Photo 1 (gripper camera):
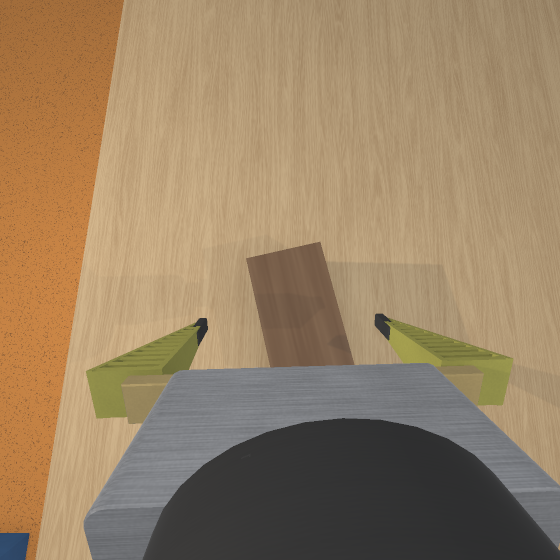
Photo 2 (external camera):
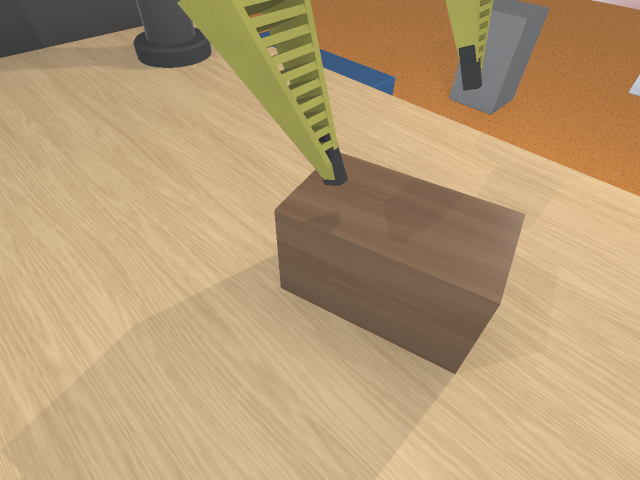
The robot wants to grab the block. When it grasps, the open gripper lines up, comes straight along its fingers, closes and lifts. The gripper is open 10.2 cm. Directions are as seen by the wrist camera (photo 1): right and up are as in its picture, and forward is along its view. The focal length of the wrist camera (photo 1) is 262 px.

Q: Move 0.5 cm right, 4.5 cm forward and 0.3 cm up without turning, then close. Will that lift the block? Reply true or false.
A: true
